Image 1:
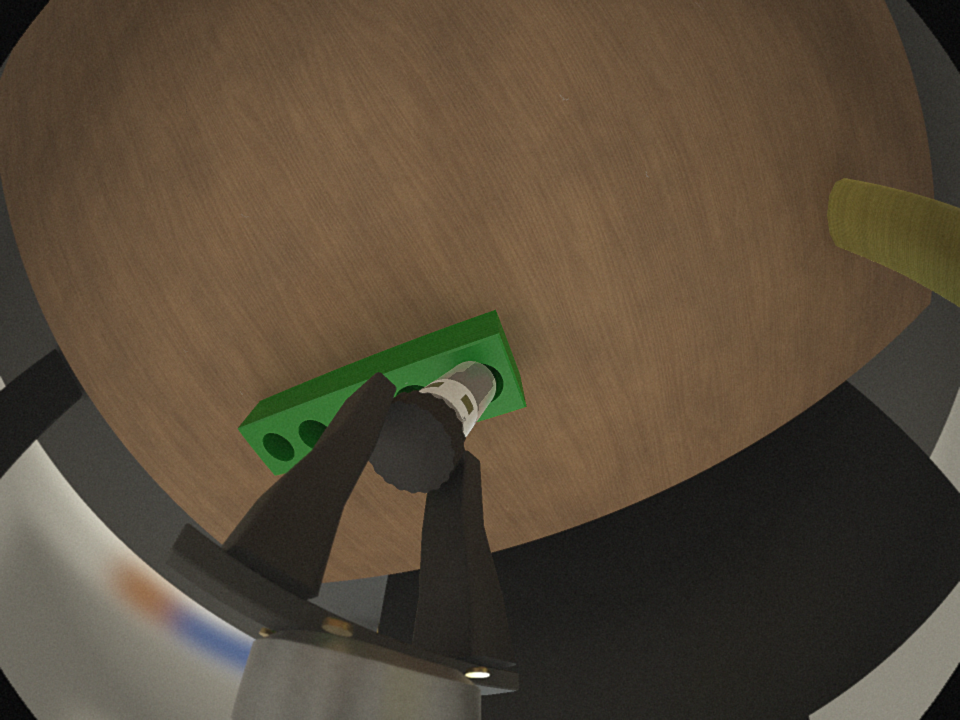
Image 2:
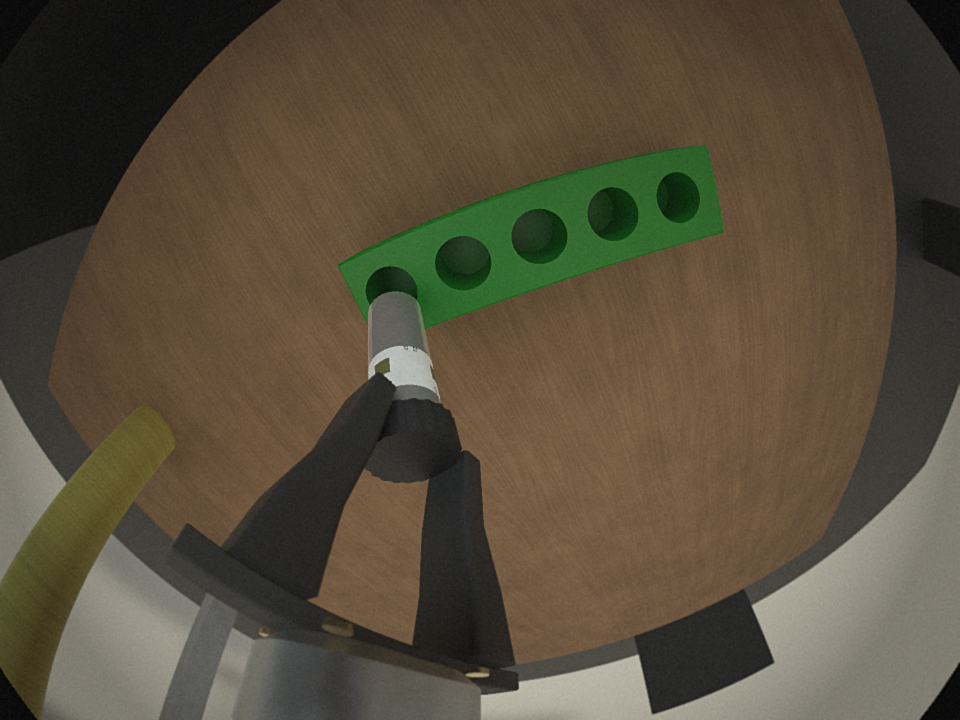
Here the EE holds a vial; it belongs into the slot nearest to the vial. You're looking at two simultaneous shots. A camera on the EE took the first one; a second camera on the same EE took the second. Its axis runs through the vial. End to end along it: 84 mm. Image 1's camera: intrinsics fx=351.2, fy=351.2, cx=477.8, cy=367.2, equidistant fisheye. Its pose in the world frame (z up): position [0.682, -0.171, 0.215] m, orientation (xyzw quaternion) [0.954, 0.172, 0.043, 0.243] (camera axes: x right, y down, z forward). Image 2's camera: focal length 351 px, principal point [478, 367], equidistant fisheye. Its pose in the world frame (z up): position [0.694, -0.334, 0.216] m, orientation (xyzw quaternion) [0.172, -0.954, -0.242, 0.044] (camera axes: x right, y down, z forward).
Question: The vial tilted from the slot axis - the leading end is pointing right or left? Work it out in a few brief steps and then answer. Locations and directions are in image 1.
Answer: Leading end at [472, 384]
50 mm back along its center line: [441, 415]
If it were straight, that would be at [470, 446]
The difference has a component of 29.1 px left
At about 2.4 px/mm, that's 29.1 / 2.4 = 12.1 mm
Its tail end leans asin(12.1 / 50) = 14° that way, so its leading end points right
Final answer: right
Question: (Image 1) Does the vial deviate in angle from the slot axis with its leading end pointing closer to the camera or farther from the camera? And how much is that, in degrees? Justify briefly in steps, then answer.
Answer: Leading end at [472, 384]
50 mm back along its center line: [441, 415]
If it were straight, that would be at [470, 446]
The difference has a component of 25.0 px closer to the camera
At about 1.86 px/mm, that's 25.0 / 1.86 = 13.4 mm
Its tail end leans asin(13.4 / 50) = 16° that way, so its leading end points farther from the camera
Final answer: farther, 16°
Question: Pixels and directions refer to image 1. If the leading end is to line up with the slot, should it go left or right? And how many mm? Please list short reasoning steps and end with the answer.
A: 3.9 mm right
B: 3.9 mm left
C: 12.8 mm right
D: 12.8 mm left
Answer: Leading end at [472, 384], slot at [479, 384]
Gap along the axis ≈ 12.2 mm
Pushed straight in, it lands at [472, 373]
Its miss has a component of 6.8 px left
Scale that way ≈ 1.73 px/mm
Offset = 6.8 / 1.73 = 3.9 mm
Final answer: A
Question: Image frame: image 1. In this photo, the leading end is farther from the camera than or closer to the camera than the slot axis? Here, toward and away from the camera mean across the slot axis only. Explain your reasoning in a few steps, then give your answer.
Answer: Image 1: leading end at [472, 384], slot at [479, 384]
Image 2: leading end at [394, 313], slot at [391, 292]
Let g be the gap along the axis, d the offset away from image 1's camera, and s the offset to the right in image 1
s ≈ -3.9 mm
In image 1 it looks 0.0 mm out along the axis: 0.52 g + 0.85 d + 0.02 s = 0.0
In image 2 it looks 7.1 mm out along the axis: 0.36 g - 0.7 d + 0.62 s = 7.1
Solving: g = 12.2 mm, d = -7.3 mm
Final answer: closer
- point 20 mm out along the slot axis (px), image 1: [479, 404]
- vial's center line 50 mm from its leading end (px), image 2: [402, 385]
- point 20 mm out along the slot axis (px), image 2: [381, 304]
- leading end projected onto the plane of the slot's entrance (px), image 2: [399, 305]
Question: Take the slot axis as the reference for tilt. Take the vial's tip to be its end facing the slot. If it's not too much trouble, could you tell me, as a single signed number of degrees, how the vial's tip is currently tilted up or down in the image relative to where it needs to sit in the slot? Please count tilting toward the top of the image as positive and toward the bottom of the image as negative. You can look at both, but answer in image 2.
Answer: +16°
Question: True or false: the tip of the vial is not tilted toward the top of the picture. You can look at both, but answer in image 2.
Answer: False
